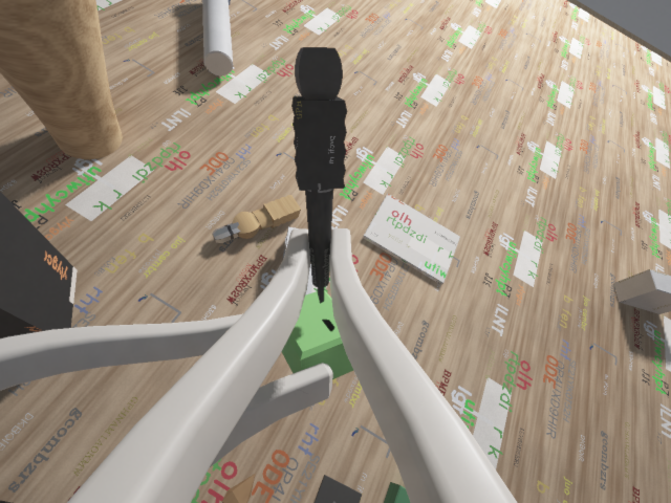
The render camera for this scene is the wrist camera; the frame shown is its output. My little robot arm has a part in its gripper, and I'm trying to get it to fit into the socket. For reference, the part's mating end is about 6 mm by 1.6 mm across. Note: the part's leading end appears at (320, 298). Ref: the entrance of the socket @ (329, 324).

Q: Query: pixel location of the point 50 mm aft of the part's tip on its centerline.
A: (318, 136)
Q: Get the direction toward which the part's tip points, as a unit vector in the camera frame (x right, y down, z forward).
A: [-0.01, 0.87, 0.49]
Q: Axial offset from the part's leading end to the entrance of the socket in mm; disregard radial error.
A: 9 mm
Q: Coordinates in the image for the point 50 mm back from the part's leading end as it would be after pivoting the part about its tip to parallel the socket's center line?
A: (314, 136)
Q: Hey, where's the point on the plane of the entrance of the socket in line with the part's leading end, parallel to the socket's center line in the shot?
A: (321, 318)
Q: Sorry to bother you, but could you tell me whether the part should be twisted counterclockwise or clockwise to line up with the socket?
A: Counterclockwise
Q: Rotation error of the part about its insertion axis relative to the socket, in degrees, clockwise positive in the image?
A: +17
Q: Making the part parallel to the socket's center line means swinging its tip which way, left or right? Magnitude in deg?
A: right, 1°
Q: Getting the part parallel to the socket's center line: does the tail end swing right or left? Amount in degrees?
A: left, 1°
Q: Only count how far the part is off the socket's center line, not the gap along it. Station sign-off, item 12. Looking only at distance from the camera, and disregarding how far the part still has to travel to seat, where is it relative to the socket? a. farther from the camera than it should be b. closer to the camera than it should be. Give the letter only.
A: a
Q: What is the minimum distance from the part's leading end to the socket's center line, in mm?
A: 4 mm
